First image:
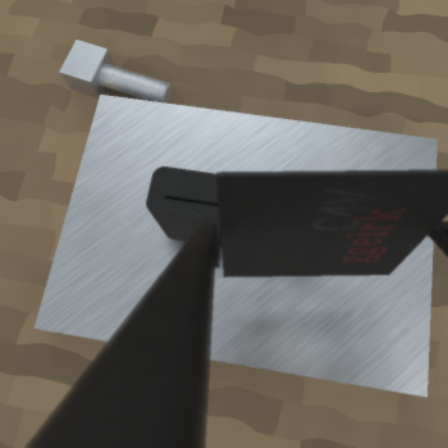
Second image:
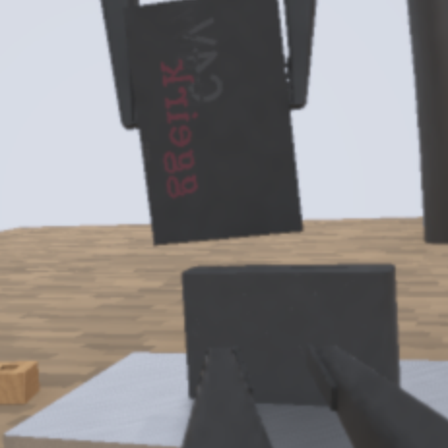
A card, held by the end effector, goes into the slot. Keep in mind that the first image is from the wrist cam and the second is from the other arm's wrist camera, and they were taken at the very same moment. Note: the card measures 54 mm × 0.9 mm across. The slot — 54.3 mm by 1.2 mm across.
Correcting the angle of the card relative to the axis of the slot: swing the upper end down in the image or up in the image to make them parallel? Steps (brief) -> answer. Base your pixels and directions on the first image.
Tip at (306, 275)
50 mm back along its center line: (327, 227)
If it were straight, that would be at (318, 242)
The difference has a component of 14.6 px up in the image
At about 3.97 px/mm, that's 14.6 / 3.97 = 3.7 mm
Its upper end leans asin(3.7 / 50) = 4° that way, so its tip points down in the image
Final answer: Down

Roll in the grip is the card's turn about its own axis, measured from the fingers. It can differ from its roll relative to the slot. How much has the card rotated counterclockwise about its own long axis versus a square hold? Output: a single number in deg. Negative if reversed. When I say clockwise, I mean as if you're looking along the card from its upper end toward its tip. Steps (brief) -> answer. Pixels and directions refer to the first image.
Across its tip, its midline runs from (227, 276) to (385, 274)
Square in the fingers, that would run from (227, 276) to (385, 274)
So it's rolled about 0°
Final answer: 0

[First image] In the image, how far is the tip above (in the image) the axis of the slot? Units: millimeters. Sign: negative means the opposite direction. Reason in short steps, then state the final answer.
Tip at (306, 275), slot at (239, 208)
Gap along the axis ≈ 7.4 mm
Pushed straight in, it lands at (305, 278)
Its miss has a component of 71.2 px down in the image
Scale that way ≈ 2.89 px/mm
Offset = 71.2 / 2.89 = 24.6 mm
Final answer: -24.6

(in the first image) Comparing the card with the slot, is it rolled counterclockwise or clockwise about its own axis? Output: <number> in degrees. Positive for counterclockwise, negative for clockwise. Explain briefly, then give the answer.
Across its tip, its midline runs from (227, 276) to (385, 274)
Matched to the slot, that would run from (229, 262) to (385, 288)
So it's rolled about 10° counterclockwise
Final answer: 10
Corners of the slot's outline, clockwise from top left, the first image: (168, 195), (313, 217), (312, 220), (167, 199)
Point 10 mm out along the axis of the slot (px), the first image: (238, 200)
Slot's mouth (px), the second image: (288, 267)
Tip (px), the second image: (227, 238)
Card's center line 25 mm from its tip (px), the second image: (219, 170)
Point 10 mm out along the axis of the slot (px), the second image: (286, 236)
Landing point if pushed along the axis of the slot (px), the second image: (228, 259)
